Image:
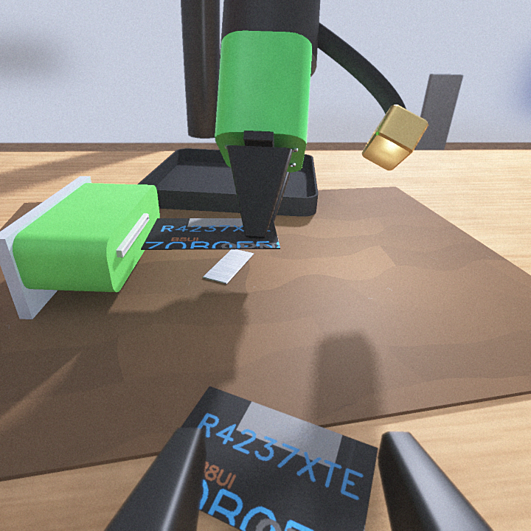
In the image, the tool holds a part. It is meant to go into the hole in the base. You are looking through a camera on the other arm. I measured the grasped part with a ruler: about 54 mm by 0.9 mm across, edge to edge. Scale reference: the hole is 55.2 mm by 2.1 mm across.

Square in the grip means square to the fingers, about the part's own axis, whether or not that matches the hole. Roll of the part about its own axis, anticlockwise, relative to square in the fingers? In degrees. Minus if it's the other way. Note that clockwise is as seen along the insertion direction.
29

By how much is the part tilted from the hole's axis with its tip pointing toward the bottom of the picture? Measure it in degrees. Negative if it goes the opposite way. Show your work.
Tip at [149, 232]
50 mm back along its center line: [223, 232]
If it were straight, that would be at [223, 235]
The difference has a component of 2.8 px toward the top of the picture
At about 1.47 px/mm, that's 2.8 / 1.47 = 1.9 mm
Its rear end leans asin(1.9 / 50) = 2° that way, so its tip points toward the bottom of the picture
Answer: 2

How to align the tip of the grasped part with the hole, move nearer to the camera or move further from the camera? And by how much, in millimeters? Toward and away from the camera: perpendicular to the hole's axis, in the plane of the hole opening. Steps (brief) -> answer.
Tip at [149, 232], hole at [137, 233]
Gap along the axis ≈ 9.5 mm
Pushed straight in, it lands at [135, 232]
Its miss has a component of 1.4 px nearer to the camera
Scale that way ≈ 0.5 px/mm
Offset = 1.4 / 0.5 = 2.8 mm
Answer: 2.8 mm further

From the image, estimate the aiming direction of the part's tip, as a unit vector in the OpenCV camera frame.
[-1.00, 0.01, -0.06]

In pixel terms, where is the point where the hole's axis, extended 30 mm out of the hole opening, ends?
[180, 235]

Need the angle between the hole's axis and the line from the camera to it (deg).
71

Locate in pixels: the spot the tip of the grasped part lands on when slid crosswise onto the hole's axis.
[150, 234]
